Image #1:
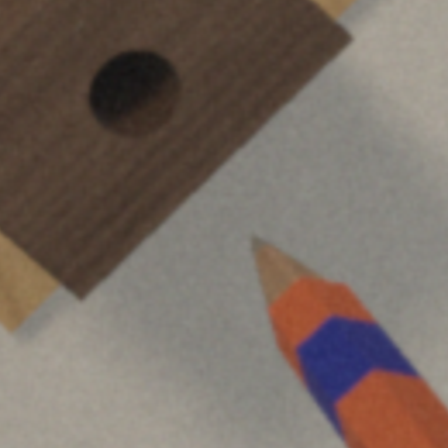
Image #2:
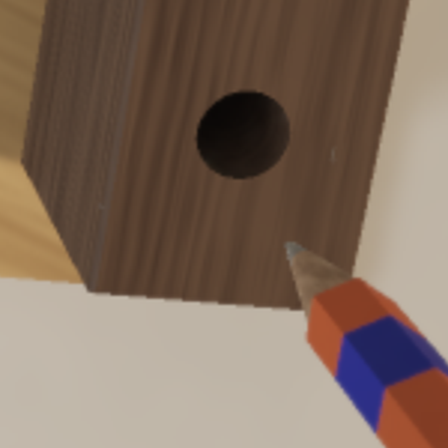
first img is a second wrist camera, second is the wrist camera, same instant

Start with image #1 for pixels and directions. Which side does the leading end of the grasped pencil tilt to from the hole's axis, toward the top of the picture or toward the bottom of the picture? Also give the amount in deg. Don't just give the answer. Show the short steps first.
Leading end at (254, 239)
30 mm back along its center line: (369, 393)
If it were straight, that would be at (373, 388)
The difference has a component of 4.8 px toward the bottom of the picture
At about 12.0 px/mm, that's 4.8 / 12.0 = 0.4 mm
Its rear end leans asin(0.4 / 30) = 1° that way, so its leading end points toward the top of the picture
Final answer: up, 1 deg

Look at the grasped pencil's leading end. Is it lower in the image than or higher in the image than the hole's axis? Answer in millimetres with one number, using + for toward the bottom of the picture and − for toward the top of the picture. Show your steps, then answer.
Leading end at (254, 239), hole at (134, 93)
Gap along the axis ≈ 31.0 mm
Pushed straight in, it lands at (163, 125)
Its miss has a component of 31.9 px toward the bottom of the picture
Scale that way ≈ 9.22 px/mm
Offset = 31.9 / 9.22 = 3.5 mm
Final answer: 3.5

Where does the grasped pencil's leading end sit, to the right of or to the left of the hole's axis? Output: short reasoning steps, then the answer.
Leading end at (254, 239), hole at (134, 93)
Gap along the axis ≈ 31.0 mm
Pushed straight in, it lands at (163, 125)
Its miss has a component of 31.2 px to the right
Scale that way ≈ 9.72 px/mm
Offset = 31.2 / 9.72 = 3.2 mm
Final answer: right
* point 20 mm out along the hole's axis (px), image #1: (188, 160)
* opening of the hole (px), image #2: (243, 135)
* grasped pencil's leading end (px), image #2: (289, 245)
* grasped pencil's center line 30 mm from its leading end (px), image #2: (409, 395)
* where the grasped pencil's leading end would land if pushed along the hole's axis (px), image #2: (198, 126)

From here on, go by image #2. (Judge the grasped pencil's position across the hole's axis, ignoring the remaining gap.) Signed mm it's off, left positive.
4.6 mm
